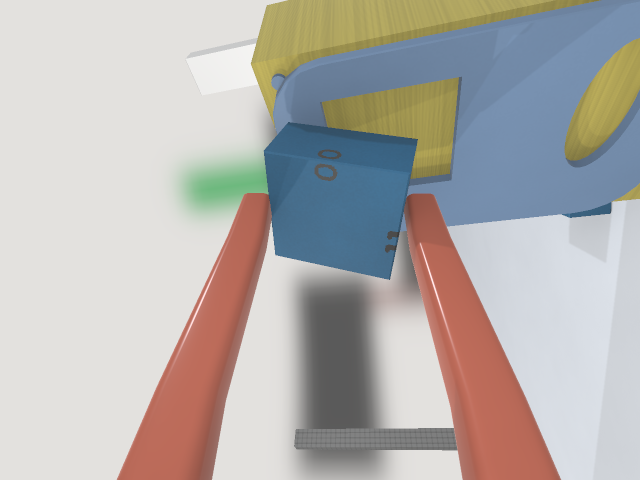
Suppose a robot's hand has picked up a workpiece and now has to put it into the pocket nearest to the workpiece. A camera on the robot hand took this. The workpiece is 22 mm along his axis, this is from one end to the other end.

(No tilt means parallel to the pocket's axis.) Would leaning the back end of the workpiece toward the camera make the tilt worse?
Yes
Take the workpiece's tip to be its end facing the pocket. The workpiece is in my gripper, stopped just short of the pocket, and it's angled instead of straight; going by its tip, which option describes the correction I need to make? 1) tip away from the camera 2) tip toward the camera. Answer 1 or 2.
2
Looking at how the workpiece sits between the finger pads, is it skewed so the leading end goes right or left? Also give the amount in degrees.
14° right
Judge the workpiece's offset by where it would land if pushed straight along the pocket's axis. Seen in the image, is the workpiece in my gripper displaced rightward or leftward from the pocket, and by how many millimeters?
Leftward, 17.2 mm
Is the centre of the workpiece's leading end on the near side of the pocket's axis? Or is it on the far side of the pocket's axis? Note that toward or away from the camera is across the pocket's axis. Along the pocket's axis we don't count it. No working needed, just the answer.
Far side
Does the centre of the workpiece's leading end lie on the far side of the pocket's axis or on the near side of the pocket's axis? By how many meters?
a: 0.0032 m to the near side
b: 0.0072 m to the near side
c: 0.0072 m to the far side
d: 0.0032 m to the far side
c
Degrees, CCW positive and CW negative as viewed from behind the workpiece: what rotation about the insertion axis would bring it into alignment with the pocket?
11°
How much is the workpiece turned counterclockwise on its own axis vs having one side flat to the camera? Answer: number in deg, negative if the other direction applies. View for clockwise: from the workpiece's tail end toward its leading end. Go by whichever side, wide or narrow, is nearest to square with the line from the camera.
17
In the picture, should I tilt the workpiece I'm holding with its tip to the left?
Yes
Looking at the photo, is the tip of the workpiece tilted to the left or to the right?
To the right.
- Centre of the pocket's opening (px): [392, 145]
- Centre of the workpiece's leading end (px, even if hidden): [347, 185]
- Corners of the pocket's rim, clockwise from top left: [319, 102], [462, 76], [451, 180], [342, 194]
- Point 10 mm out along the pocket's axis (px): [395, 164]
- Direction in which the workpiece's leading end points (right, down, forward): [0.29, -0.64, 0.71]
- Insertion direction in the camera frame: [0.03, -0.81, 0.59]
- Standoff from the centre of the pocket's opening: 0.0108 m
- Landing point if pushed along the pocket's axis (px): [347, 165]
